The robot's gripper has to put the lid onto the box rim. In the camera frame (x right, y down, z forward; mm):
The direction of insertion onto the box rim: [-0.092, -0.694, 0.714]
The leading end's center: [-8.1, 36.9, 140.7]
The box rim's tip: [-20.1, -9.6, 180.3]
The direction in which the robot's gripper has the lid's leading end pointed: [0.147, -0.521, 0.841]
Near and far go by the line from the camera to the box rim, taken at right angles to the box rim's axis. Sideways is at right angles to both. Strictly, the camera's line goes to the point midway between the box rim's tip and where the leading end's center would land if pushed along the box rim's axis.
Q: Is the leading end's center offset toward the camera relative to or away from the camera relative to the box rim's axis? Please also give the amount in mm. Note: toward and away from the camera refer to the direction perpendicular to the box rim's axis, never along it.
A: away, 5.5 mm

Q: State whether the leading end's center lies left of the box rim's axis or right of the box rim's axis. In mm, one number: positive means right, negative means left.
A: 6.5

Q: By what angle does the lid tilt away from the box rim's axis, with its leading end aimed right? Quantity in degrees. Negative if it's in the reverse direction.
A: 14.0

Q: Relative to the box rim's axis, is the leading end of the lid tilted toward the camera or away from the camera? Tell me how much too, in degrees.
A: away, 12.1 degrees
